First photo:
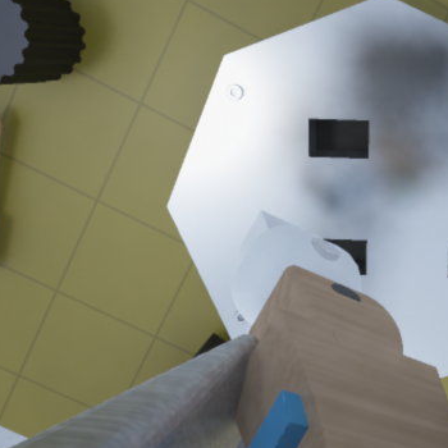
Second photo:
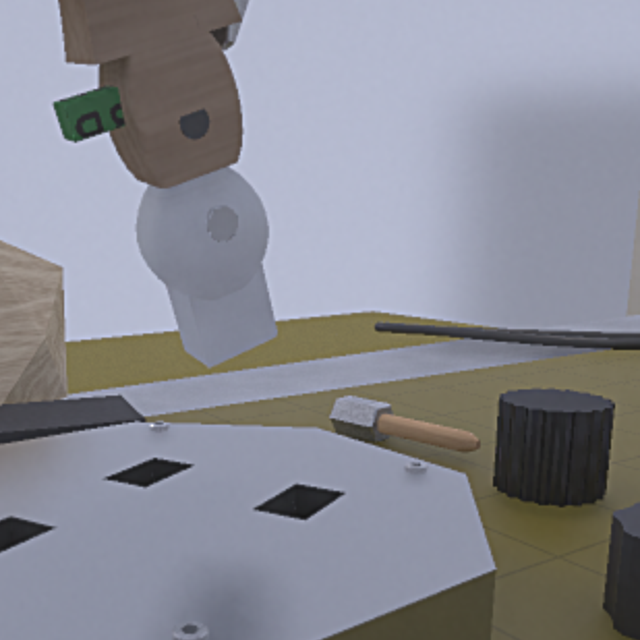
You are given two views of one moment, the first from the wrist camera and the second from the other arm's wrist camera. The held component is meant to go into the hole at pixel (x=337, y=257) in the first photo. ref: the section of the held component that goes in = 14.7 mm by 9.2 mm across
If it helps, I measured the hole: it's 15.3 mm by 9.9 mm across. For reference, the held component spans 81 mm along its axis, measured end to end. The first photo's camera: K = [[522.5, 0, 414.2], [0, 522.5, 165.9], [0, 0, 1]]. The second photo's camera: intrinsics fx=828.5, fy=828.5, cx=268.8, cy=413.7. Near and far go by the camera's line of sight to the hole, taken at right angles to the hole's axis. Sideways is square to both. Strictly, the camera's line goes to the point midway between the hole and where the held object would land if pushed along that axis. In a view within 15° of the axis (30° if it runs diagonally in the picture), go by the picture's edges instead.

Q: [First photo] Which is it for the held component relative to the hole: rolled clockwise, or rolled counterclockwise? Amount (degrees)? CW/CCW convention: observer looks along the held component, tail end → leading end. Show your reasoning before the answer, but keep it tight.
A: Across its leading end, its midline runs from [270, 259] to [291, 224]
Matched to the hole, that would run from [281, 260] to [280, 222]
So it's rolled about 30° clockwise
Answer: Clockwise, 30 degrees
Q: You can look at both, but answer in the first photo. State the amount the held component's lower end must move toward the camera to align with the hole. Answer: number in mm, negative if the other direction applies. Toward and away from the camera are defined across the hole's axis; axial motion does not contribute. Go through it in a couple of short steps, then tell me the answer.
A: The first photo: leading end at [280, 241], hole at [337, 257]
The second photo: leading end at [231, 344], hole at [150, 471]
Let g be the gap along the axis, d the offset away from the first photo's camera, and s the offset to the right in the first photo
s ≈ -13.7 mm
In the first photo it looks 0.8 mm out along the axis: 0.38 g + 0.92 d + 0.12 s = 0.8
In the second photo it looks 22.4 mm out along the axis: 0.95 g + 0.27 d - 0.13 s = 22.4
Solving: g = 23.7 mm, d = -7.1 mm
Answer: -7.1
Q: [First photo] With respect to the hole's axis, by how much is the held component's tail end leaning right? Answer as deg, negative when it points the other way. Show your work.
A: Leading end at [280, 241]
50 mm back along its center line: [335, 374]
If it were straight, that would be at [184, 378]
The difference has a component of 133.8 px right
At about 7.93 px/mm, that's 133.8 / 7.93 = 16.9 mm
Its tail end leans asin(16.9 / 50) = 20° that way, so its leading end points left
Answer: 20
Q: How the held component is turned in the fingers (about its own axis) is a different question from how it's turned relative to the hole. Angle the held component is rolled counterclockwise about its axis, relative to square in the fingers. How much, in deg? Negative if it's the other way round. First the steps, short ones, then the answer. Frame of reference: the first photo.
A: Across its leading end, its midline runs from [270, 259] to [291, 224]
Square in the fingers, that would run from [281, 260] to [280, 222]
So it's rolled about 31° clockwise
Answer: -31
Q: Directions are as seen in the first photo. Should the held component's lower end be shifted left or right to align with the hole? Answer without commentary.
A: Right
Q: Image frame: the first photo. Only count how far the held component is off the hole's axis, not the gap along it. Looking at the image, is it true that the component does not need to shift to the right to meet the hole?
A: No
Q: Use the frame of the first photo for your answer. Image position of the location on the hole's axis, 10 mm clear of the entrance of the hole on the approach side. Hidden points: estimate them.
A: [332, 271]
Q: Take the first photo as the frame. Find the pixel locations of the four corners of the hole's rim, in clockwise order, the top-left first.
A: [308, 238], [367, 240], [366, 275], [308, 273]
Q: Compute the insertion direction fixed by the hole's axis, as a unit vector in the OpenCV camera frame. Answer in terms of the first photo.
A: [-0.01, -0.19, 0.98]
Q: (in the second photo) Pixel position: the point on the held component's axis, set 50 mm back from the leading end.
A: [157, 54]
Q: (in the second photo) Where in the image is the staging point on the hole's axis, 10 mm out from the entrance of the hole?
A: [148, 419]
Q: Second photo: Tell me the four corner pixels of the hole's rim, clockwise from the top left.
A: [102, 478], [154, 457], [195, 465], [145, 487]
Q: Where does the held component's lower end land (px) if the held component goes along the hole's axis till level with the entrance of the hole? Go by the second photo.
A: [233, 468]
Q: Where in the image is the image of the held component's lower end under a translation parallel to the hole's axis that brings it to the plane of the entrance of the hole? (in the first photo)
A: [302, 211]
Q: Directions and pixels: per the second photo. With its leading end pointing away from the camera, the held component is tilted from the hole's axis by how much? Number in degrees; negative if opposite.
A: 17
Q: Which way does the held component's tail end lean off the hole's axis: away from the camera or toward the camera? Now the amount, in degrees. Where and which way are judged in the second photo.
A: Toward, 17 degrees
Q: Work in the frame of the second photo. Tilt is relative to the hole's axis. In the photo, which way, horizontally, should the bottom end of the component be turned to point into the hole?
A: Left
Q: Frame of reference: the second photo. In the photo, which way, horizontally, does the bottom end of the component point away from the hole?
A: Right
